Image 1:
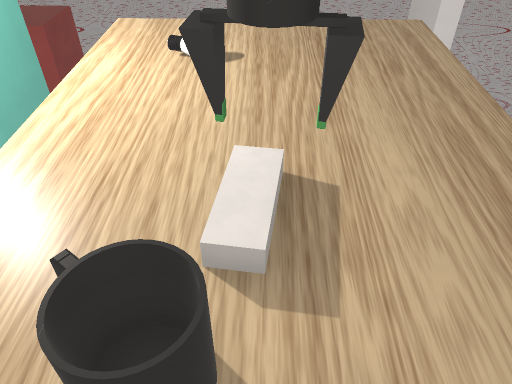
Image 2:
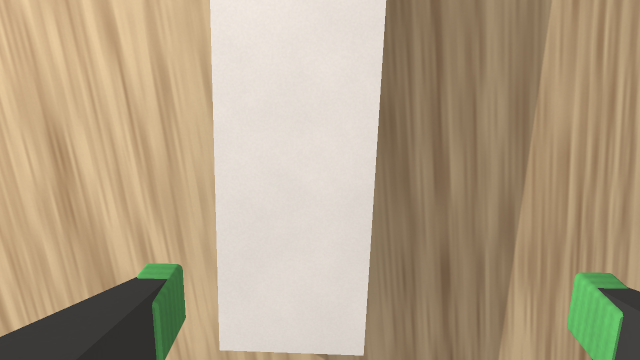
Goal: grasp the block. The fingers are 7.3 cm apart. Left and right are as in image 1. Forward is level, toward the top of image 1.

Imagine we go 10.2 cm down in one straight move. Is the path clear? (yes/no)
no
